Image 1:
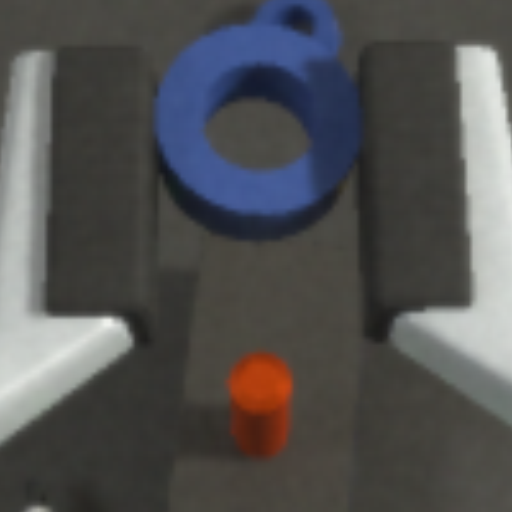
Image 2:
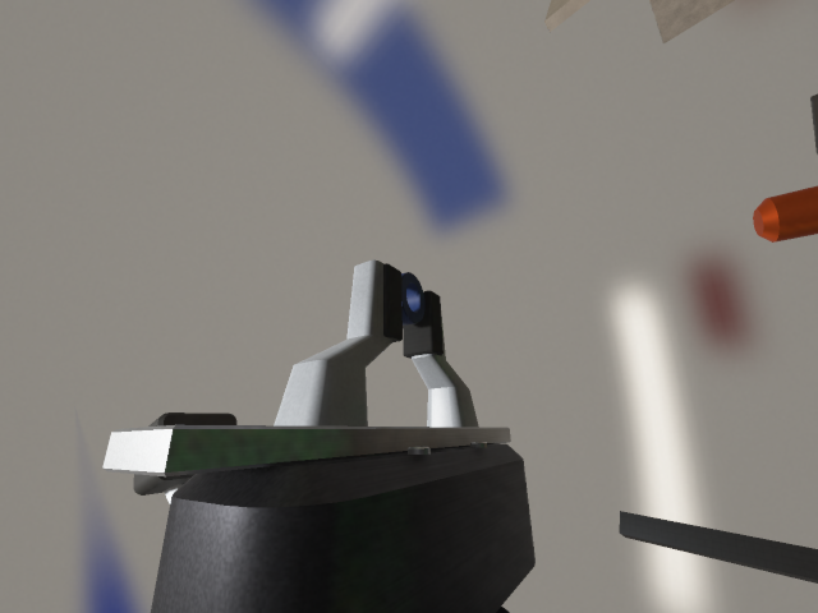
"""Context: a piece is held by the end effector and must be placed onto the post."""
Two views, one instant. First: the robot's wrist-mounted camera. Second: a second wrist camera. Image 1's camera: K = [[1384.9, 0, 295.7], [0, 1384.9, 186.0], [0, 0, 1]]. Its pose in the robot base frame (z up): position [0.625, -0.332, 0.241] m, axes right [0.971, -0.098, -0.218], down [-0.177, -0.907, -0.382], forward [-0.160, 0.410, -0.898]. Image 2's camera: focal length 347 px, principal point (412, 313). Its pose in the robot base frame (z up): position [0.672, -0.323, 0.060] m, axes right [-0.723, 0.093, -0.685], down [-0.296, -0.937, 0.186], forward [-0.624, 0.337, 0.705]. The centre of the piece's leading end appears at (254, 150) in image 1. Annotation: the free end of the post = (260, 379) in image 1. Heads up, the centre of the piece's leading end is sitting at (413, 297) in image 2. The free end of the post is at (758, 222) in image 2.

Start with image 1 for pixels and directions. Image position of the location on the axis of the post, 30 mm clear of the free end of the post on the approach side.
(259, 319)
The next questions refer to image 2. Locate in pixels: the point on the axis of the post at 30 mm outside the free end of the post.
(590, 259)
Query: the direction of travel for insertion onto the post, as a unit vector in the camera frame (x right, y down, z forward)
[0.84, -0.16, -0.52]
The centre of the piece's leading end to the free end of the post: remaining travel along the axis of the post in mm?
81 mm
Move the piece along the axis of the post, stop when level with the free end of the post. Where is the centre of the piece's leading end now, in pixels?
(758, 223)
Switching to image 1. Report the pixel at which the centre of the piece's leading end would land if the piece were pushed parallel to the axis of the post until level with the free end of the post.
(259, 379)
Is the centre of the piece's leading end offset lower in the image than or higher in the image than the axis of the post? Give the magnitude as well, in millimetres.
0 mm
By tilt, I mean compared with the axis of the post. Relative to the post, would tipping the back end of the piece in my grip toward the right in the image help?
No
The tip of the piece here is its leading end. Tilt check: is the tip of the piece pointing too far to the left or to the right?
left
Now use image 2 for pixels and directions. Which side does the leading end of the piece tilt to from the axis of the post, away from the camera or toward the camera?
Away
